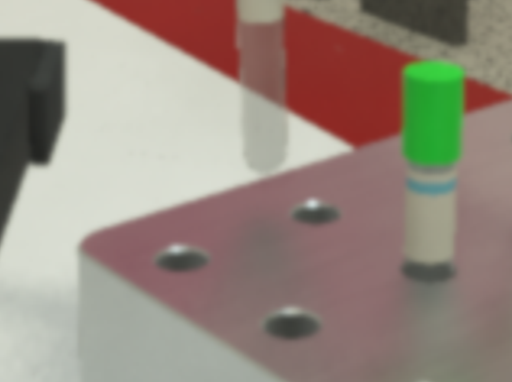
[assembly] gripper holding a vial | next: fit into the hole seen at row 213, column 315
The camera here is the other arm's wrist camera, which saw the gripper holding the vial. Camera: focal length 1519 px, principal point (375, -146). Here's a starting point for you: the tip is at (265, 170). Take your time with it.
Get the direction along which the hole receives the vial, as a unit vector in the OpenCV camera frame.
[-0.02, 0.98, 0.18]
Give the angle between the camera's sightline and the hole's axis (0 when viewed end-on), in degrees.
66
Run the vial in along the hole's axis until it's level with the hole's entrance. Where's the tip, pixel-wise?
(265, 196)
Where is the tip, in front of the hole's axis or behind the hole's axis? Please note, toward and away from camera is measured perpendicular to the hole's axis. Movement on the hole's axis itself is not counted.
Behind
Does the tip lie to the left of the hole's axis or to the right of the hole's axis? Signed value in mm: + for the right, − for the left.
-9
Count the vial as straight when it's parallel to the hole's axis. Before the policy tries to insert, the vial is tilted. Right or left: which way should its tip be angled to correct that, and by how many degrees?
Left, 2 degrees
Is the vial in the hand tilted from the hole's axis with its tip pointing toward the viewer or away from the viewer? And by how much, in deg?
3° away
